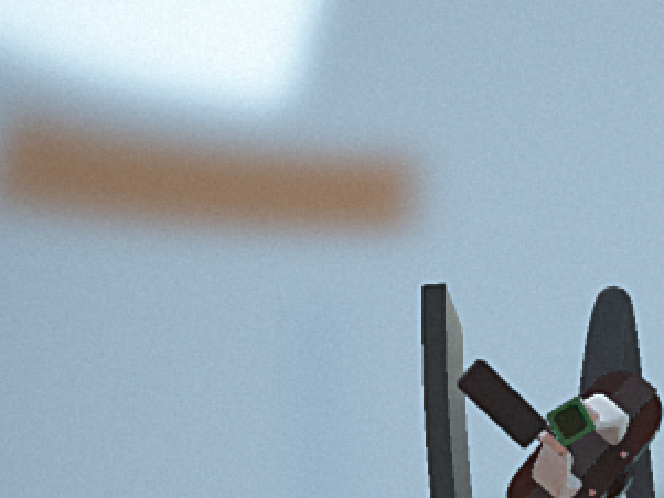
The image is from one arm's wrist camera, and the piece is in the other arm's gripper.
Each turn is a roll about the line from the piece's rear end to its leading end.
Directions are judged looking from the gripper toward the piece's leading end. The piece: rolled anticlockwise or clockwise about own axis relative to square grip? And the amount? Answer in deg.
18.0° anticlockwise
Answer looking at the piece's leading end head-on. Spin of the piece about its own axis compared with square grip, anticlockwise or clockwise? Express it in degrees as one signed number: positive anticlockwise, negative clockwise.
-18.0
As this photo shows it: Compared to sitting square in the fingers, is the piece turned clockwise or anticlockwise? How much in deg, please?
18.0° clockwise
